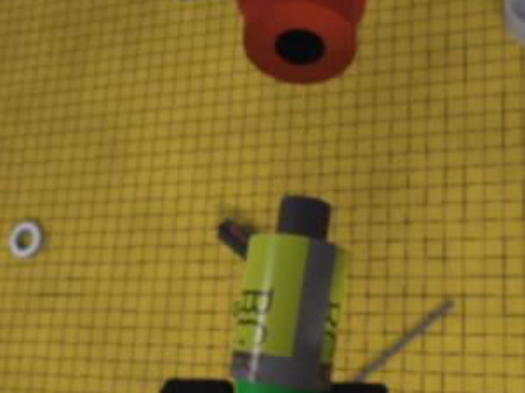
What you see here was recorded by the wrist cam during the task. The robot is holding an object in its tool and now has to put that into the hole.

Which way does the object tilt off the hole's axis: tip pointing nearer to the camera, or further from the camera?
nearer
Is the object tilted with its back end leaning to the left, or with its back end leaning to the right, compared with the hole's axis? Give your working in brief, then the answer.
Tip at (306, 203)
20 mm back along its center line: (285, 340)
If it were straight, that would be at (303, 339)
The difference has a component of 17.2 px to the left
At about 7.27 px/mm, that's 17.2 / 7.27 = 2.4 mm
Its back end leans asin(2.4 / 20) = 7° that way, so its tip points to the right
So: left
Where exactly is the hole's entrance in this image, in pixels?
(300, 47)
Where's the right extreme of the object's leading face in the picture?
(332, 207)
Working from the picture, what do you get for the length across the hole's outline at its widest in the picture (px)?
52 px
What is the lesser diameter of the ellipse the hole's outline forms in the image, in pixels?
37 px
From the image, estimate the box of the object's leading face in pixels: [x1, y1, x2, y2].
[280, 194, 332, 211]
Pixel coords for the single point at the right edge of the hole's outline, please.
(325, 49)
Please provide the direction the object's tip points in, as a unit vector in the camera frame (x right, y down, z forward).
[0.14, -0.98, 0.11]
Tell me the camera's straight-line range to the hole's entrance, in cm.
9.4 cm
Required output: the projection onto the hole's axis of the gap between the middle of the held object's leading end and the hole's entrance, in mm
27.0 mm
